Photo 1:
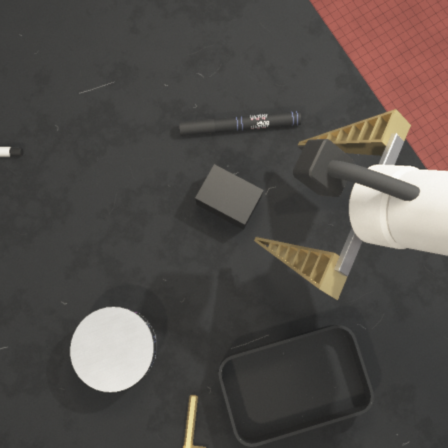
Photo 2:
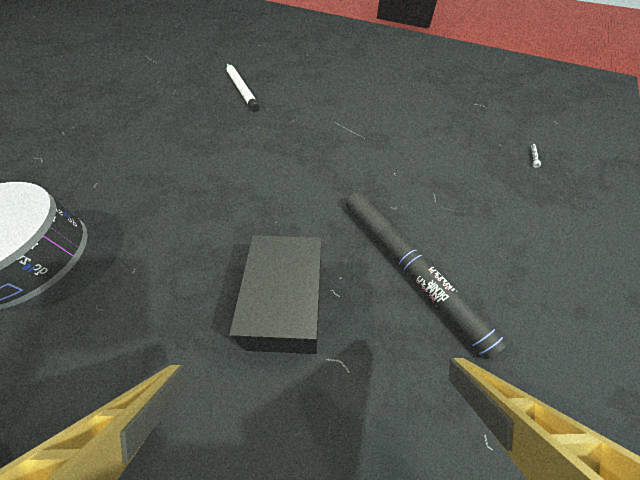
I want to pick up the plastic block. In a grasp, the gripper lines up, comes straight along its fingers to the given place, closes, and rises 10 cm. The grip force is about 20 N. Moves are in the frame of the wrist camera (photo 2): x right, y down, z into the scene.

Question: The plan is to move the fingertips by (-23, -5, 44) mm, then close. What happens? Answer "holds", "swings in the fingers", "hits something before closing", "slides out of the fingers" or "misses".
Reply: holds

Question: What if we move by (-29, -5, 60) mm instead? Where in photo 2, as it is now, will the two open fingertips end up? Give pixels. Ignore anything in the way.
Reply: (189, 318) and (356, 314)

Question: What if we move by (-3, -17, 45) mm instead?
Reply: (221, 304) and (406, 300)

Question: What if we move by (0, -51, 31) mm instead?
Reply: (216, 245) and (419, 241)

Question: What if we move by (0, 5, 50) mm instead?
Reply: (229, 340) and (407, 336)

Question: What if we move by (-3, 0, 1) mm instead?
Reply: (179, 374) and (439, 367)

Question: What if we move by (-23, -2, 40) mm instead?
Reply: (181, 334) and (373, 329)

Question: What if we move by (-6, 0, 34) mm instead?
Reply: (207, 342) and (406, 337)

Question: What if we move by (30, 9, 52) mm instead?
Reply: (280, 344) and (455, 340)
